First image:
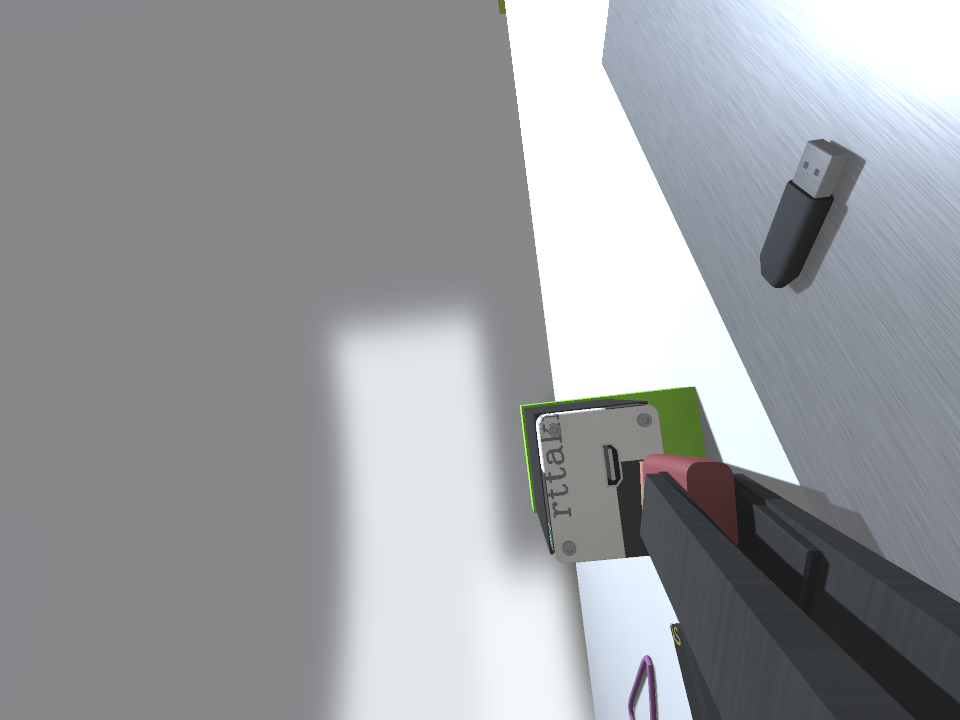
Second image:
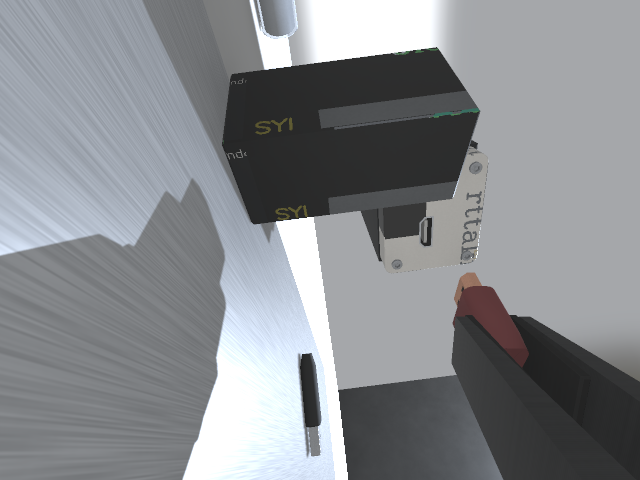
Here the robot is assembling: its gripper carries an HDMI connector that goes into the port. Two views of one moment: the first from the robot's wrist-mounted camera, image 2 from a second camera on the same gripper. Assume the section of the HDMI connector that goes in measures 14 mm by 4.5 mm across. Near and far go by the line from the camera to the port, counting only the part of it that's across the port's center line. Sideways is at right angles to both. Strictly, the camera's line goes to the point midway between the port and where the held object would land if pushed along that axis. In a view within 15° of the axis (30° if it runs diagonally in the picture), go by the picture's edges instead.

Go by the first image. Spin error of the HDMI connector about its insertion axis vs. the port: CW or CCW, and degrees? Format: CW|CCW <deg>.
CW 7
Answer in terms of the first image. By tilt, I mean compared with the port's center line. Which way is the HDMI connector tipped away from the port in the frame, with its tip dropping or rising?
dropping
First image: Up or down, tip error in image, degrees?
Down 5°
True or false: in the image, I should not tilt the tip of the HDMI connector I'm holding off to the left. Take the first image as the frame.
True
